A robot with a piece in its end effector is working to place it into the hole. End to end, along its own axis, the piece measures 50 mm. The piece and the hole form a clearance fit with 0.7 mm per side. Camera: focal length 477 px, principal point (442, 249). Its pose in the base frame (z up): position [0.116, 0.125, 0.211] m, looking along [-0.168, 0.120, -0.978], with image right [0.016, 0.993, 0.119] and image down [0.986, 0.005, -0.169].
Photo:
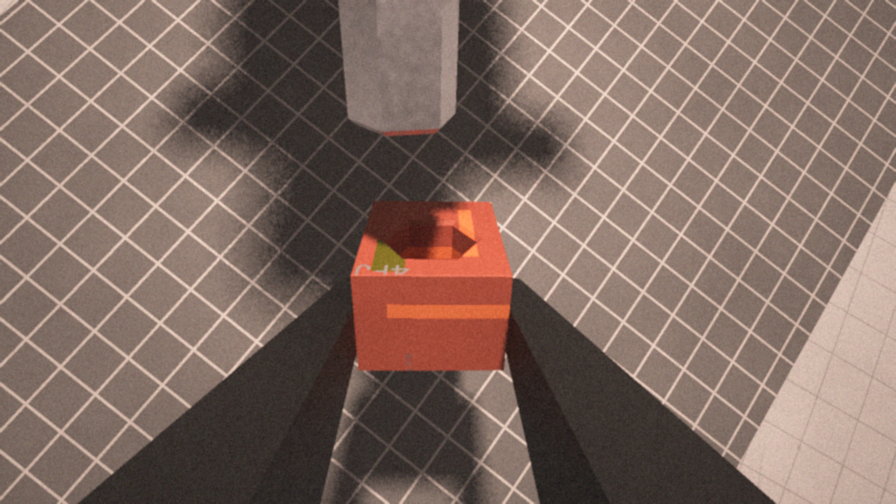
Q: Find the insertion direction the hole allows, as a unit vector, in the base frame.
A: [0.80, 0.04, -0.60]

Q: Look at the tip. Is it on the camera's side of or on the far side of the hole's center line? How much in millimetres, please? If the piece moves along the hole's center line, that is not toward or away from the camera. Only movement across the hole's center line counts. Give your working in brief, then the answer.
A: Tip at (403, 122), hole at (430, 238)
Gap along the axis ≈ 28.1 mm
Pushed straight in, it lands at (406, 257)
Its miss has a component of 18.9 px towards the camera
Scale that way ≈ 2.04 px/mm
Offset = 18.9 / 2.04 = 9.3 mm
Final answer: Camera's side, 9.3 mm

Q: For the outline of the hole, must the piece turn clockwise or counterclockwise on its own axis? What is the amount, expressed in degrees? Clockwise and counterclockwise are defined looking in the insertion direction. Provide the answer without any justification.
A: Clockwise, 13 deg

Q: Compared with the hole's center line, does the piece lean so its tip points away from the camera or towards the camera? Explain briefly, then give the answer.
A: If it were straight, the piece would be seen about 78° from end-on
It's seen about 73° from end-on
Its back end leans 78 - 73 = 5° towards the camera, so its tip points away from the camera
Final answer: Away

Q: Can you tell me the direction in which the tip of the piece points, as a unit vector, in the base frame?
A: [0.75, 0.05, -0.66]

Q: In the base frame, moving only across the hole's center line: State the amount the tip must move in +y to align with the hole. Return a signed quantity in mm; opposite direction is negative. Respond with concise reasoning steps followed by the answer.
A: Move right ≈ 5.4 mm, along [0.00, 1.00, 0.07]
Move away from the camera ≈ 9.2 mm, along [-0.60, 0.06, -0.80]
y: 5.4 × 1.0 + 9.2 × 0.06 = 6.0 mm
Final answer: 6.0
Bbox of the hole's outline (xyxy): [386, 221, 474, 257]
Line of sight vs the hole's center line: 64 deg
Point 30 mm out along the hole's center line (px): (431, 102)
